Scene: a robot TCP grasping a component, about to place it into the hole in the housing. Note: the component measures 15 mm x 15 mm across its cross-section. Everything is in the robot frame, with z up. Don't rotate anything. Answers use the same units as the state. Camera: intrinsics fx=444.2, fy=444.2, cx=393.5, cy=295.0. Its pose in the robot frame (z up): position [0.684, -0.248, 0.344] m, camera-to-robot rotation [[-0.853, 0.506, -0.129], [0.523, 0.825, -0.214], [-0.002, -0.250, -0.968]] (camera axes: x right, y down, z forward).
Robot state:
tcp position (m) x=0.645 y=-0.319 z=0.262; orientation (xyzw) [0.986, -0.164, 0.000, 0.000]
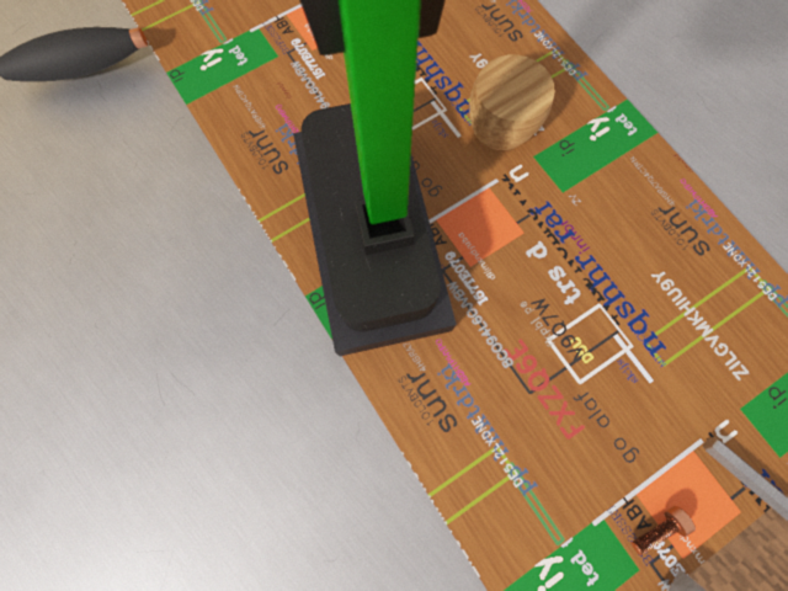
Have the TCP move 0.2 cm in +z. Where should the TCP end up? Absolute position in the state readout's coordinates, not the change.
x=0.645 y=-0.319 z=0.264
